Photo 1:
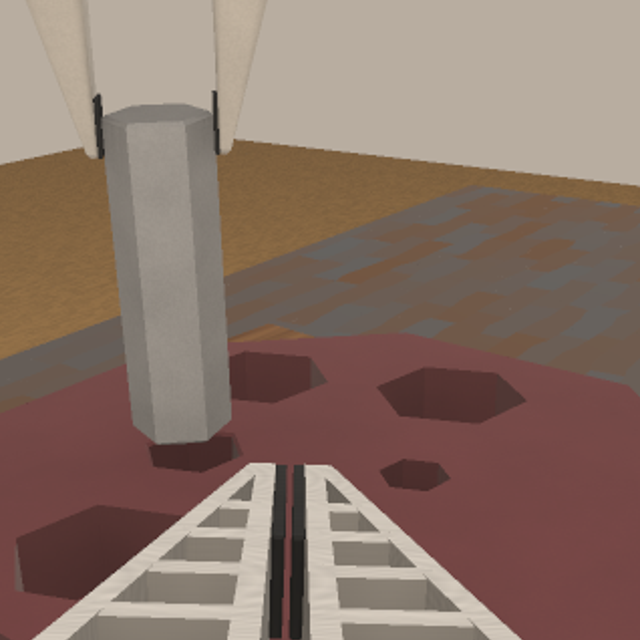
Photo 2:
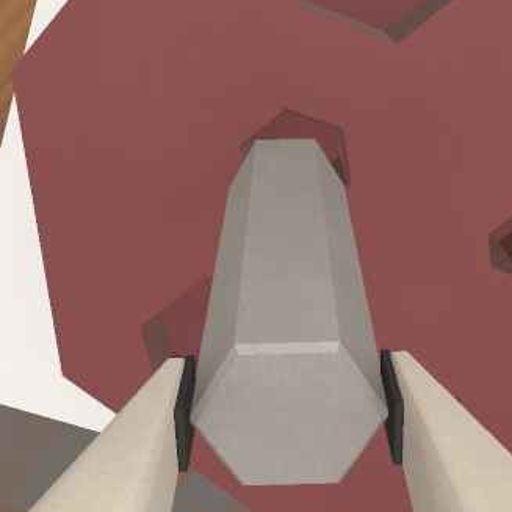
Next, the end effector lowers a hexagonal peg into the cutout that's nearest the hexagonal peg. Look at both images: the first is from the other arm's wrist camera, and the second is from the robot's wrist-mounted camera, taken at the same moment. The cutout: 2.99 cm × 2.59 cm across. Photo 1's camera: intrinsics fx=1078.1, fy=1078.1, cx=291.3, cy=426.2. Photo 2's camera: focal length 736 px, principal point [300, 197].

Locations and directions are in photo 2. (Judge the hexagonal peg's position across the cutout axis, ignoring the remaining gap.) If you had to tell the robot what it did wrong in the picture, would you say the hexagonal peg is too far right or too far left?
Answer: I'd say it's too far left.
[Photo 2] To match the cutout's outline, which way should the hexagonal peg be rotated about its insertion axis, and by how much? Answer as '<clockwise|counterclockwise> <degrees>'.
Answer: clockwise 22
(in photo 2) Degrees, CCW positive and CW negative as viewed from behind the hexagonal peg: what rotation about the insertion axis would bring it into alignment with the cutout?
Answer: -22°
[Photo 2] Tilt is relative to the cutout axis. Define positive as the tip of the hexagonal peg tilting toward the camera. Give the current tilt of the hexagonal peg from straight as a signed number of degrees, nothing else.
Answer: 3
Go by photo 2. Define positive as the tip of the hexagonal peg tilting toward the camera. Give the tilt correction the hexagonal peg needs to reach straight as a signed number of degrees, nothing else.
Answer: -3
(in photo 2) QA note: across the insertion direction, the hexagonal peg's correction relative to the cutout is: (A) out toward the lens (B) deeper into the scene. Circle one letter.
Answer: A
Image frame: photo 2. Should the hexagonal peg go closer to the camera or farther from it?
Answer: Closer
